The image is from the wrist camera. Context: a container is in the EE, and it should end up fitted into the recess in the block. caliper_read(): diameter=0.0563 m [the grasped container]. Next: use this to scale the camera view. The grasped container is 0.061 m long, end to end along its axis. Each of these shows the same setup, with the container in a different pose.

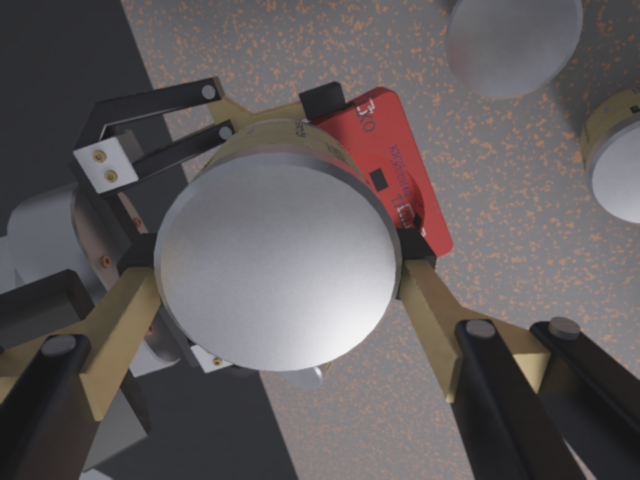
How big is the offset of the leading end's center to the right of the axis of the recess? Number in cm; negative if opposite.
-2.60
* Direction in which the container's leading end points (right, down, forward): [-0.07, -0.40, 0.91]

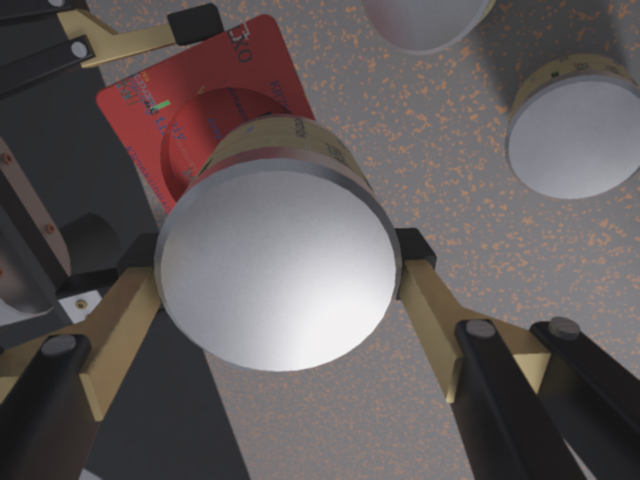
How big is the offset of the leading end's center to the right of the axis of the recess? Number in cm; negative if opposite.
+1.80
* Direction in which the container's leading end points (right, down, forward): [-0.07, -0.44, 0.90]

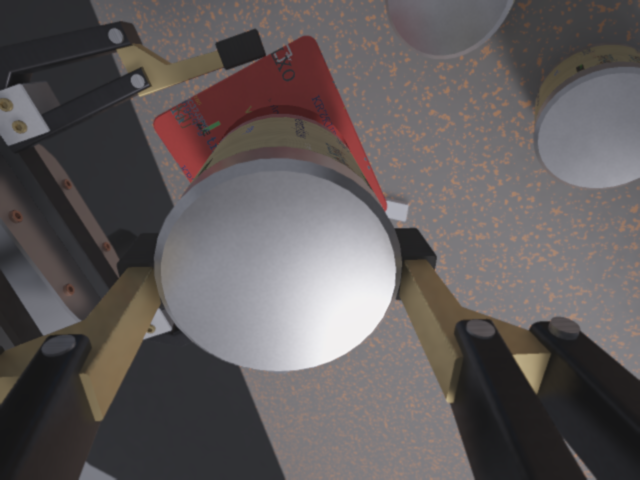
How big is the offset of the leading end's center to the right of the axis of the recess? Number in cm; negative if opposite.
0.00
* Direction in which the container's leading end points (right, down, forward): [-0.07, -0.44, 0.90]

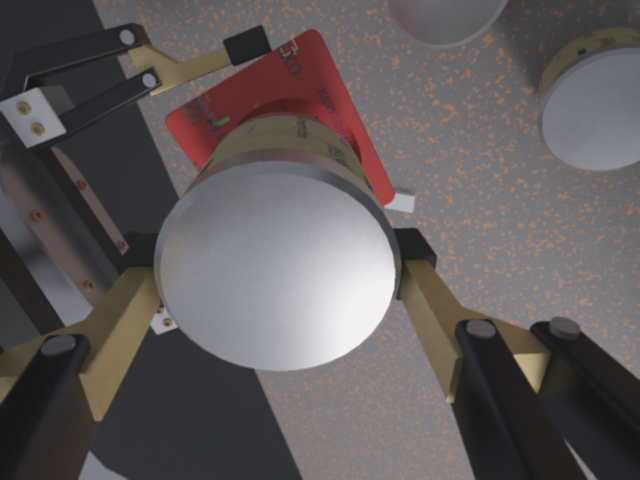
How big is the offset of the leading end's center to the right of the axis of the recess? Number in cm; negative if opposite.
-0.28
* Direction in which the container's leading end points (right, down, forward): [-0.05, -0.46, 0.89]

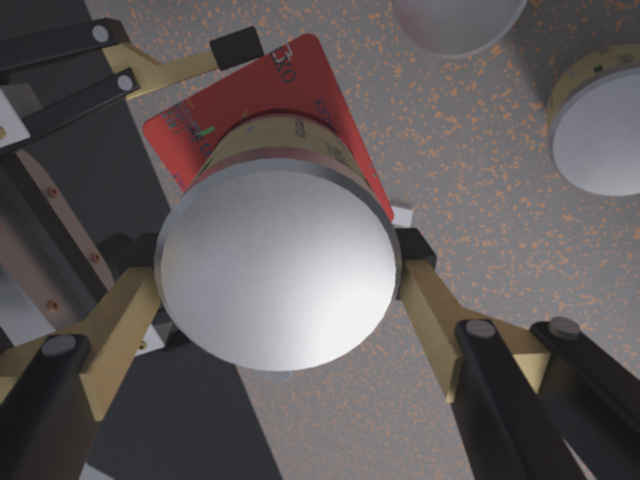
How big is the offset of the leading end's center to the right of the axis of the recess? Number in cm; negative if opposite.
0.00
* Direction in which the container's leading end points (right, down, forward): [-0.07, -0.44, 0.90]

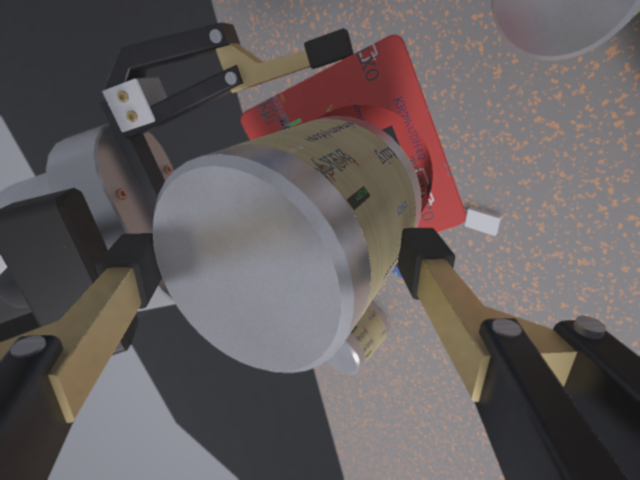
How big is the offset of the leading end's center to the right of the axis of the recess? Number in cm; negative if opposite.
-0.32
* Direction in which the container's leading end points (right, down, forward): [0.45, -0.39, 0.81]

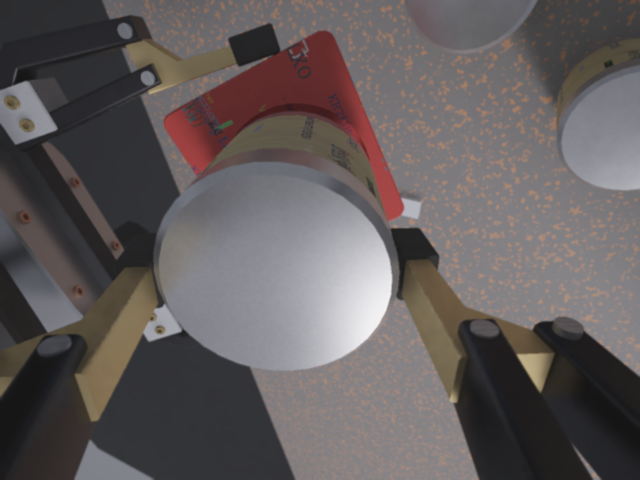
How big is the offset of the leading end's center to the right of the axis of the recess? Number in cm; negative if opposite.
-0.06
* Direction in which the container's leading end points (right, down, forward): [0.03, -0.46, 0.89]
